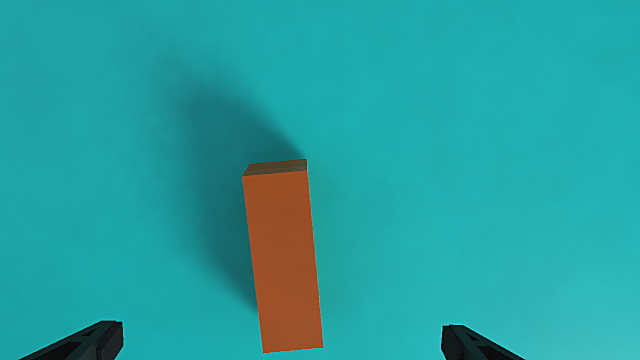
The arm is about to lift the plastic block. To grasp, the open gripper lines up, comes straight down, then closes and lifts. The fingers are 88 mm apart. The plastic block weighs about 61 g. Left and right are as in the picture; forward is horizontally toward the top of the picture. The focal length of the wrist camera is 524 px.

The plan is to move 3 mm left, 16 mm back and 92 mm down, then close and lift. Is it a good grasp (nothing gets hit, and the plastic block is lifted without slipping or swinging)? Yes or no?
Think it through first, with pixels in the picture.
Open fingertips: (188, 266) and (382, 269)
Their height above the table: 22 mm
Way in: clear.
The fingers overlap it by 8 mm from their tips.
Width at the pads: 28 mm
Once gripped, the pads press on it about 5° from head-on.
Weight: about 61 g
Center of mass: (285, 253), 5 mm horizontally from the middle of where it's gripped
The pads can hold that.
Answer: Yes
